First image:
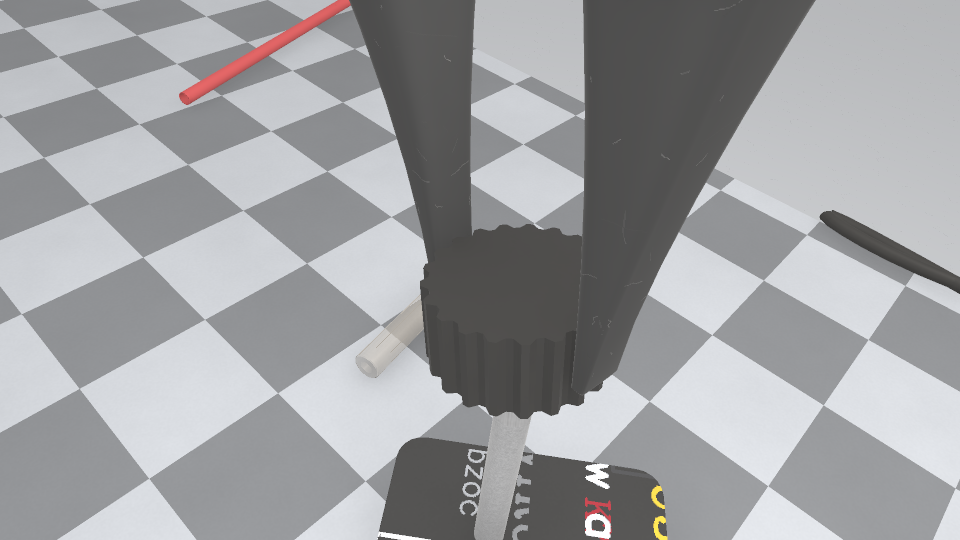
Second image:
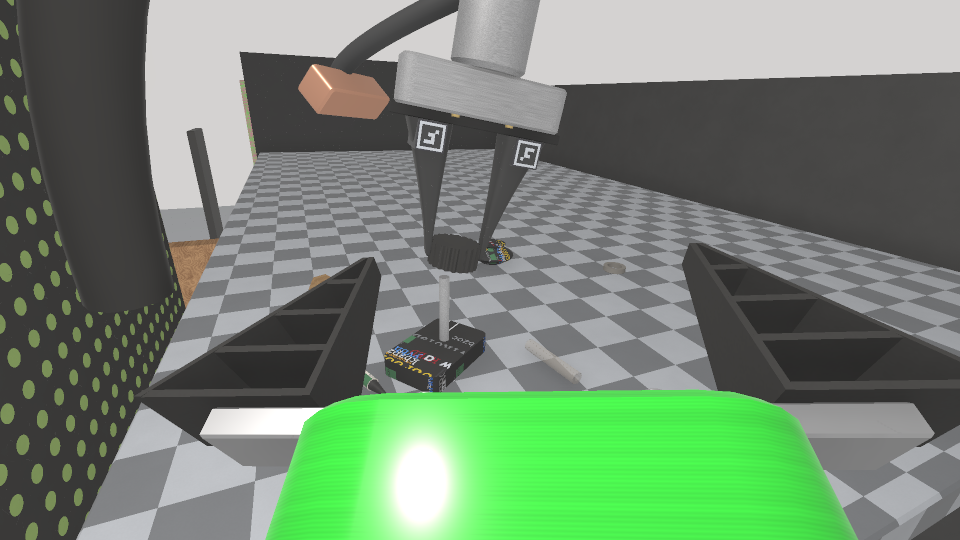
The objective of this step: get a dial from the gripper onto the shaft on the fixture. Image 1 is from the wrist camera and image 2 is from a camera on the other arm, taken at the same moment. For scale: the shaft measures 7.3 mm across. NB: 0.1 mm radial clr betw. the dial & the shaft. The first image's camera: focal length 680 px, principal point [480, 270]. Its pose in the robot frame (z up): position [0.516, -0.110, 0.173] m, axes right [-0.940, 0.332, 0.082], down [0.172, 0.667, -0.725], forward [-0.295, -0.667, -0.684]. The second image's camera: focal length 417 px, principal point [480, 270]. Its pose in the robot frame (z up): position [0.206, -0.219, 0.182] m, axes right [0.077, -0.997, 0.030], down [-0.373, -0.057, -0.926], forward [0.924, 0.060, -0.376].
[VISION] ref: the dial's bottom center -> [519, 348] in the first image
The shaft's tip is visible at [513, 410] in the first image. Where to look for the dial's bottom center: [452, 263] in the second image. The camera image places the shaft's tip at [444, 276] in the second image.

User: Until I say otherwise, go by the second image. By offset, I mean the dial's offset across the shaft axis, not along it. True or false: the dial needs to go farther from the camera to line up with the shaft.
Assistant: True

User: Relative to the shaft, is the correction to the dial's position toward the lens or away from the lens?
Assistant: Away from the lens

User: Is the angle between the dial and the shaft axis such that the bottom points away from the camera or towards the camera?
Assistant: Towards

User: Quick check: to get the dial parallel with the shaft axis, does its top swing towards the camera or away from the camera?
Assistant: Towards

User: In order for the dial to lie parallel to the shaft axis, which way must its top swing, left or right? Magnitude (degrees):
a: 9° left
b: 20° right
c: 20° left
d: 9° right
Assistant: a

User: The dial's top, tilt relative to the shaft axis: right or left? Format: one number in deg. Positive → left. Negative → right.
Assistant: -9
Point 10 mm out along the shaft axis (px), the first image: [519, 378]
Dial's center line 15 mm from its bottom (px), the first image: [520, 283]
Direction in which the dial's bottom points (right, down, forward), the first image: [0.02, 0.81, 0.59]
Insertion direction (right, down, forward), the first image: [-0.08, 0.72, 0.68]
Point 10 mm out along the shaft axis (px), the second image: [444, 263]
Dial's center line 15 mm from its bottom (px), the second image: [455, 243]
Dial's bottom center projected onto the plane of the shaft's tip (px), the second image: [452, 278]
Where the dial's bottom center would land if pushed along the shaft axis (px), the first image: [512, 384]
